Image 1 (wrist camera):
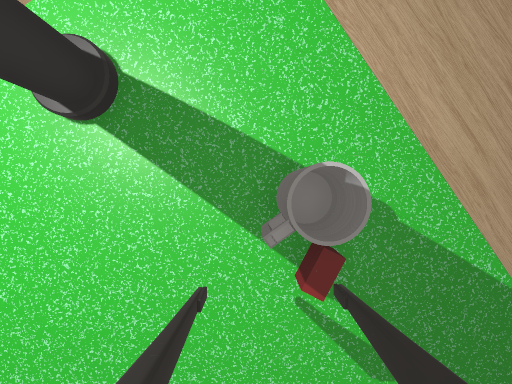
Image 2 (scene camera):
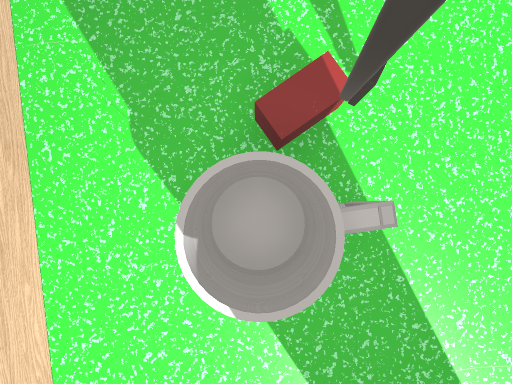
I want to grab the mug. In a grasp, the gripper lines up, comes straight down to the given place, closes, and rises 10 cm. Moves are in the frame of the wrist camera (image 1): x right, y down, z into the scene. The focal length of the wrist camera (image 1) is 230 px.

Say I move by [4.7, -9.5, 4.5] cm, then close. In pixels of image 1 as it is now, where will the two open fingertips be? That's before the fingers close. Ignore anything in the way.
[270, 162] and [369, 161]

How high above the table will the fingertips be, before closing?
7.1 cm

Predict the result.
It slips out as the fingers close.
